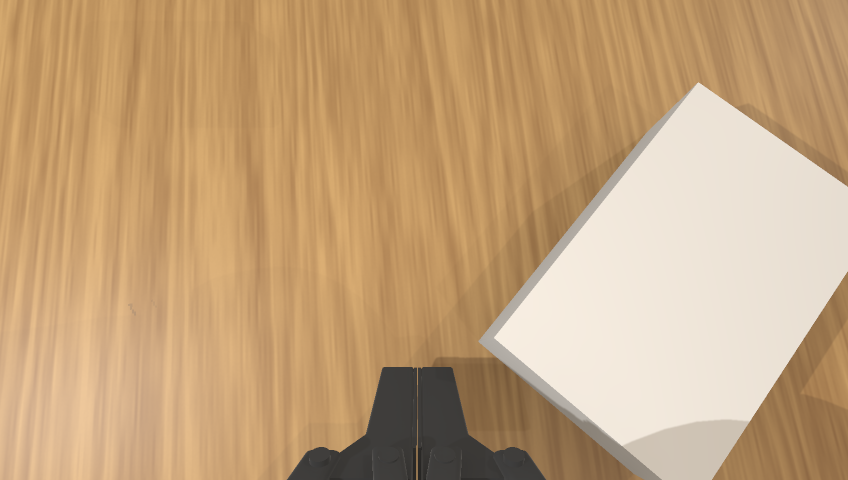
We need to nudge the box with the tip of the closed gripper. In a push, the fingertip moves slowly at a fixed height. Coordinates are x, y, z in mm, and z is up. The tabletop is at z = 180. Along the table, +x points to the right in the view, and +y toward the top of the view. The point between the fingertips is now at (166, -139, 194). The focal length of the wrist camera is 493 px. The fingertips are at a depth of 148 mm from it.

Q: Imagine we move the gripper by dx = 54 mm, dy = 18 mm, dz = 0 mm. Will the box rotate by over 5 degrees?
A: No.
